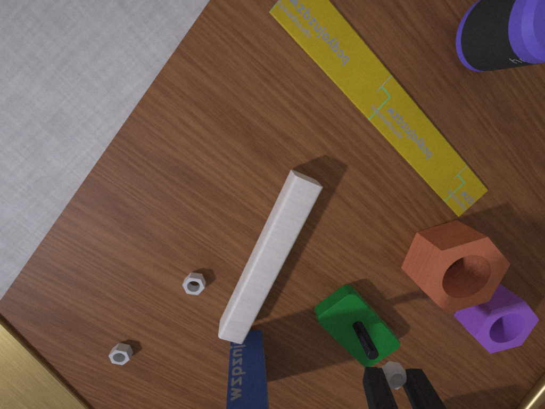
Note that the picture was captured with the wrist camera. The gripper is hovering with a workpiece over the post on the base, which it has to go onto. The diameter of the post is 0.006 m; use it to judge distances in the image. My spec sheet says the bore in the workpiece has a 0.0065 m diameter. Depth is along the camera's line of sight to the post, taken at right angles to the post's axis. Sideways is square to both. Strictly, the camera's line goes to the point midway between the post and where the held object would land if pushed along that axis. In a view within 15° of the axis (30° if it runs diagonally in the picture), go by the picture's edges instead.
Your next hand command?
Tilt the workpiece's back end 5° left and 5° away from the camera, pivoting on its leading end. Move the workpiece 3.7 mm left and 2.0 mm towards the camera. Then guide it straight on.
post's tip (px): (373, 355)
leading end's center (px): (390, 370)
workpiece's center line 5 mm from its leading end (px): (396, 379)
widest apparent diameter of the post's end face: 12 px
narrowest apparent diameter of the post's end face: 9 px
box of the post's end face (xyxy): [367, 350, 378, 360]
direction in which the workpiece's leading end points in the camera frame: [-0.14, -0.21, 0.97]
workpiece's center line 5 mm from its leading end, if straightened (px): (395, 380)
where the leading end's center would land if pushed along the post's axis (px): (381, 354)
